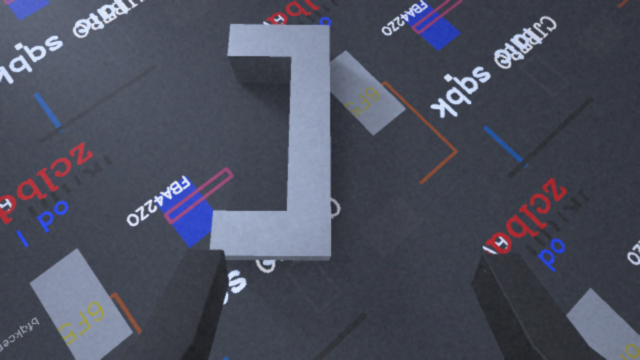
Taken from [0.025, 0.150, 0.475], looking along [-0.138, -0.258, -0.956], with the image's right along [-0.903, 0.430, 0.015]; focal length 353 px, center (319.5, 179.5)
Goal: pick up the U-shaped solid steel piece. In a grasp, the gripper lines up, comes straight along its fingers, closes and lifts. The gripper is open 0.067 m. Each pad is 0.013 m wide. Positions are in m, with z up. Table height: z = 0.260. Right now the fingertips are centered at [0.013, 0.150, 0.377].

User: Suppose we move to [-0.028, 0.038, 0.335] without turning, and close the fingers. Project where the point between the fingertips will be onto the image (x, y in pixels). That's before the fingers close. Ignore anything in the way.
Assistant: [314, 18]

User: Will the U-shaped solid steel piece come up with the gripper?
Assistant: No.

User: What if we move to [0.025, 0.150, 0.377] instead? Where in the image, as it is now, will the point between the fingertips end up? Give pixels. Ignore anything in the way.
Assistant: [311, 288]

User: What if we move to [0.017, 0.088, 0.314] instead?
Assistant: [274, 159]
